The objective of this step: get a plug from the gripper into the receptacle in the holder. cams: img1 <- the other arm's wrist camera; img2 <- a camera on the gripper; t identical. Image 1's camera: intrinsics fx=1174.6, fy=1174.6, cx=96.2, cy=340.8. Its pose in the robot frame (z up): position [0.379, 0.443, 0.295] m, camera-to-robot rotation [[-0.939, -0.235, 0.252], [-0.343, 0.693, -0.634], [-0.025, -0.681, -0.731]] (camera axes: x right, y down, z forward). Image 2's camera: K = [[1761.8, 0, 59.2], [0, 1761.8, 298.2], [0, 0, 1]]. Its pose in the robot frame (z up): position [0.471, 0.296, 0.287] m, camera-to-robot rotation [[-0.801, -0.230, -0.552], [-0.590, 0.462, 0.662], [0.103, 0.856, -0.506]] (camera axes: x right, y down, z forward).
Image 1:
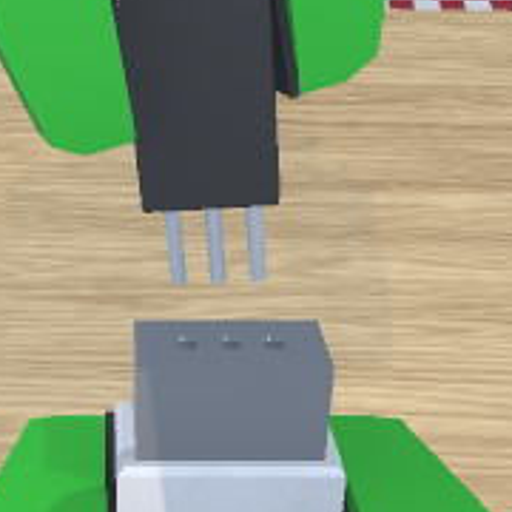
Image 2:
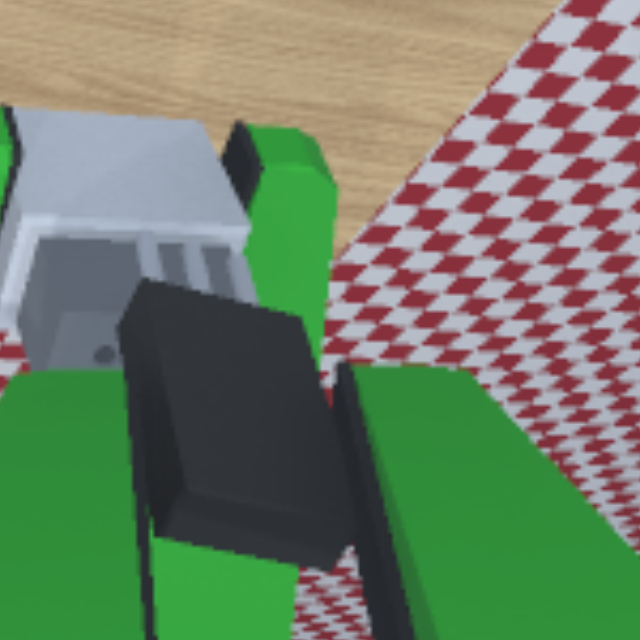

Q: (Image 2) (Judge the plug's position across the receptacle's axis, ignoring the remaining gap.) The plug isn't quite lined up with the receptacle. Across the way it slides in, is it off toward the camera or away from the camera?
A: toward
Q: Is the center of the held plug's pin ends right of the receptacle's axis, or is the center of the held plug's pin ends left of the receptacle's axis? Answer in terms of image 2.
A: right
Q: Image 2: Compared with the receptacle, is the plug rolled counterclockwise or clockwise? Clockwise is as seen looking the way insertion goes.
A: clockwise
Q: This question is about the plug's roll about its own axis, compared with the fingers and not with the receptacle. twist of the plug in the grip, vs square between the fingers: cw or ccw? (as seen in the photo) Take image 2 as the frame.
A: cw
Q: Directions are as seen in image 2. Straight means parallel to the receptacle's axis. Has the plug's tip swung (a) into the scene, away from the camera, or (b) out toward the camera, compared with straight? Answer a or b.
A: a
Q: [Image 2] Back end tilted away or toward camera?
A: toward
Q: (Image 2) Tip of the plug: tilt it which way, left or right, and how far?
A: 6.1° to the left
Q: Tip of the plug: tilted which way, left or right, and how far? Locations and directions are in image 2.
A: 6.1° to the right
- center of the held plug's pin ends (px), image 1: [218, 280]
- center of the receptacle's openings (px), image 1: [230, 343]
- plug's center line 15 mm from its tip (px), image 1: [204, 116]
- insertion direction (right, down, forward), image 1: [0.00, 0.88, 0.47]
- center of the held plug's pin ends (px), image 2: [191, 249]
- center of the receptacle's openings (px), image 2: [150, 358]
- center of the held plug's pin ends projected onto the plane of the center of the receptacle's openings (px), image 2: [188, 243]
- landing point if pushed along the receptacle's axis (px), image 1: [217, 286]
